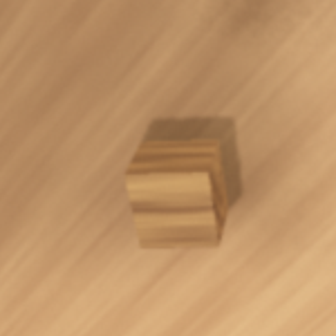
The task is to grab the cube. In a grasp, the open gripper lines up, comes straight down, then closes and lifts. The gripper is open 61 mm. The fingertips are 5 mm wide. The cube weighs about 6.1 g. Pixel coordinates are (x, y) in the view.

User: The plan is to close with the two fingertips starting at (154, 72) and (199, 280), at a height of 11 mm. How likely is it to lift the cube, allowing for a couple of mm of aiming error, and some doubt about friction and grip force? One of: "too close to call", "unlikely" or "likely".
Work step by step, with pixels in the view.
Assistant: Way in: clear.
The fingers overlap it by 10 mm from their tips.
Width at the pads: 21 mm
Once gripped, the pads press on it head-on.
Weight: about 6.1 g
Center of mass: (179, 194), 1 mm horizontally from the middle of where it's gripped
The pads can hold that.
Answer: likely
